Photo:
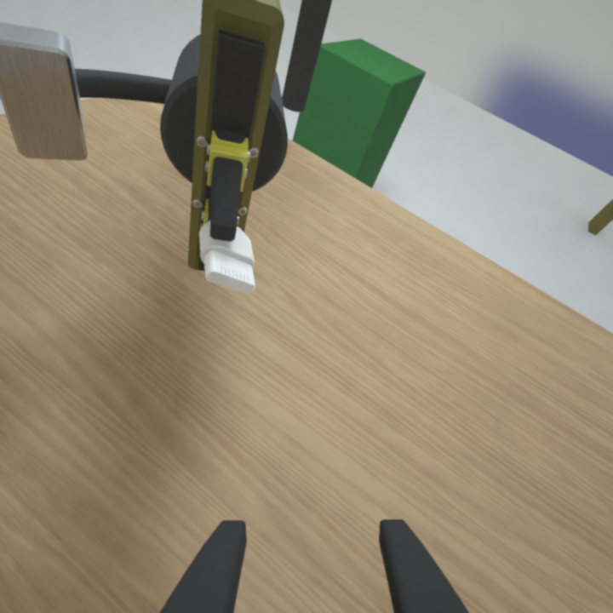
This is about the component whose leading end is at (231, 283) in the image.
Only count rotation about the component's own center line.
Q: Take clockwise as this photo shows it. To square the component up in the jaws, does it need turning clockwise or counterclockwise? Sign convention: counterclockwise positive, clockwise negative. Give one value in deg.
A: 24
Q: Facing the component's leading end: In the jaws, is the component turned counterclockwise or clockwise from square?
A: clockwise
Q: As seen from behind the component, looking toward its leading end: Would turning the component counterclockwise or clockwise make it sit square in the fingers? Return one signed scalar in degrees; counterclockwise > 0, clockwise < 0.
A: -24
